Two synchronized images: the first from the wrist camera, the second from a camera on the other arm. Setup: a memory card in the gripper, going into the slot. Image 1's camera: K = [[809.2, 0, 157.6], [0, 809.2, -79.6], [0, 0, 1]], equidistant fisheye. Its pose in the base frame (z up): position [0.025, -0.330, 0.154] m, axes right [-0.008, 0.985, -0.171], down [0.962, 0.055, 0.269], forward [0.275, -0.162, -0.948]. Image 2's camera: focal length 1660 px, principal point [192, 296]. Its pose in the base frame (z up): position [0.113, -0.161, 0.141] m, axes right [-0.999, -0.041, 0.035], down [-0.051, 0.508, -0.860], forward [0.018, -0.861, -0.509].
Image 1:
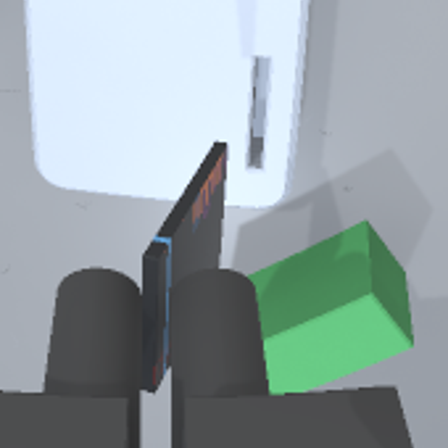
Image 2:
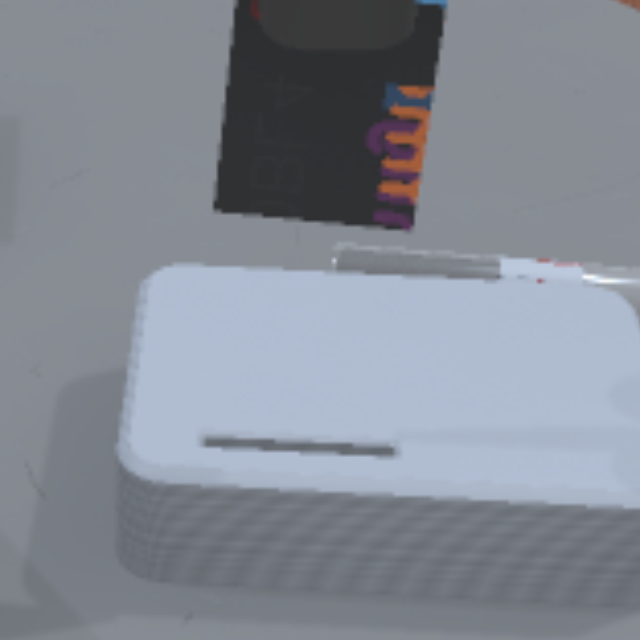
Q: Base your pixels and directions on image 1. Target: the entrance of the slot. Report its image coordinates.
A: [258, 116]
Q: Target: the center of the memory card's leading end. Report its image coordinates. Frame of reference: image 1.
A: [218, 206]
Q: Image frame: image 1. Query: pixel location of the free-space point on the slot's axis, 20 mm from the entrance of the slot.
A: [251, 173]
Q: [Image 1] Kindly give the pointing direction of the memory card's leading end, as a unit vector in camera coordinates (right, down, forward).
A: [0.34, -0.20, 0.92]
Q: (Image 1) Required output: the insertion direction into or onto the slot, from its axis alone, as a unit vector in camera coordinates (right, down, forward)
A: [0.17, -0.27, 0.95]
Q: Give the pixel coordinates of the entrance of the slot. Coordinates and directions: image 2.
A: [299, 443]
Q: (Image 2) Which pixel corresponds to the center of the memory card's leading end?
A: [312, 219]
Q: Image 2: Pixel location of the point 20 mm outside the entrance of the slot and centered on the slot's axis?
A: [310, 308]
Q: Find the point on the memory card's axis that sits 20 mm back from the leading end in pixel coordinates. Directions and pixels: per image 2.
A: [333, 56]
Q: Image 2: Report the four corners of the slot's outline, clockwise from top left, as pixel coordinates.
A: [203, 432], [395, 442], [396, 454], [202, 444]
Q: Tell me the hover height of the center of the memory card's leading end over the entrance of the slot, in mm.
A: 29.8 mm
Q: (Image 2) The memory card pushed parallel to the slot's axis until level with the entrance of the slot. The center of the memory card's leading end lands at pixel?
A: [295, 422]
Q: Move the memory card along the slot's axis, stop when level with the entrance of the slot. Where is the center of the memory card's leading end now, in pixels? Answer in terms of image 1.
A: [234, 116]
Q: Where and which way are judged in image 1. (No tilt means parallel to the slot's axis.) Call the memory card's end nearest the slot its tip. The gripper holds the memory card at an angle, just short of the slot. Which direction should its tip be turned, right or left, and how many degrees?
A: Left, 10 degrees
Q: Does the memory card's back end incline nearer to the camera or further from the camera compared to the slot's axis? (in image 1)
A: nearer
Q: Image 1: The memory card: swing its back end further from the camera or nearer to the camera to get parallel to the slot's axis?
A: further
